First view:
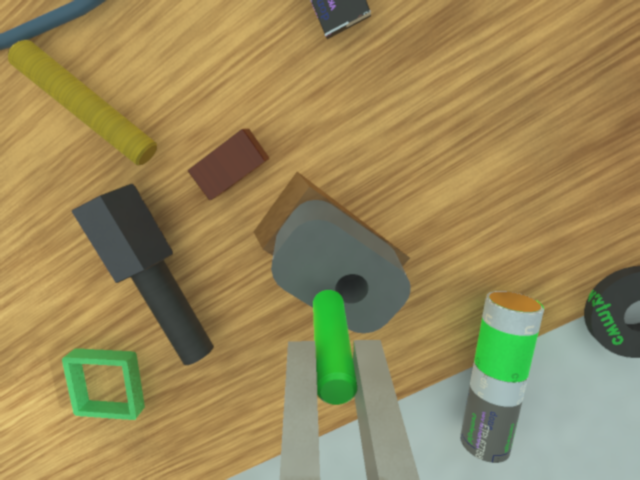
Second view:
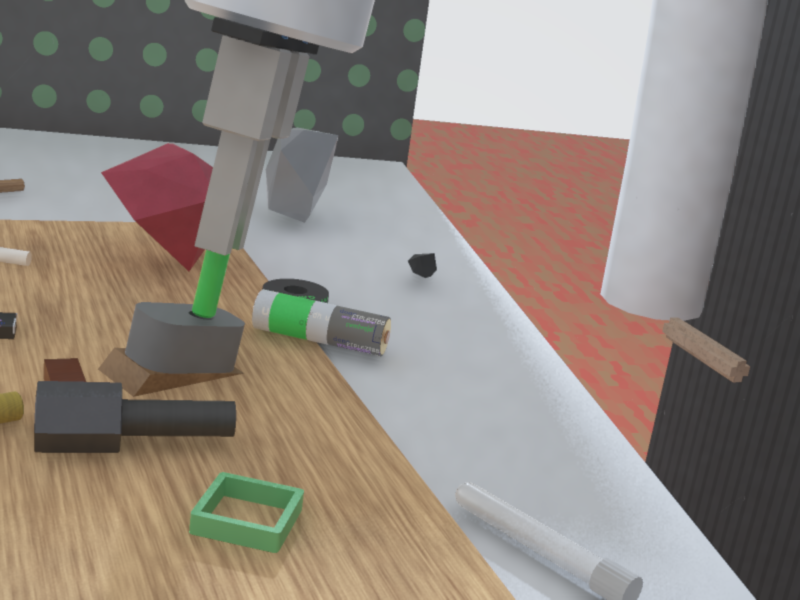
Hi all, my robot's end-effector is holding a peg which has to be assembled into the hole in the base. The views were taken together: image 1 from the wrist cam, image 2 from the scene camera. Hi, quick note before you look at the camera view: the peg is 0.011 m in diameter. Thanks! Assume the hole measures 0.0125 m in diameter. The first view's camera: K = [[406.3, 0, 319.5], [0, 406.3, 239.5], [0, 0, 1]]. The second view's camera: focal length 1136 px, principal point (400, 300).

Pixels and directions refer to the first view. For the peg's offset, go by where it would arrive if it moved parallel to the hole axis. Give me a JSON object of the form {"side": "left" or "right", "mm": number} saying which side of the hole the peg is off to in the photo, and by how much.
{"side": "left", "mm": 9.3}
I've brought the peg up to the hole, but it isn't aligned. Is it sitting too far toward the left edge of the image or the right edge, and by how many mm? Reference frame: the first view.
The left edge, 9.3 mm
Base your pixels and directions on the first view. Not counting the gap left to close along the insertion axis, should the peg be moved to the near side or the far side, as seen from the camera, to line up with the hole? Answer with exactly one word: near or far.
near
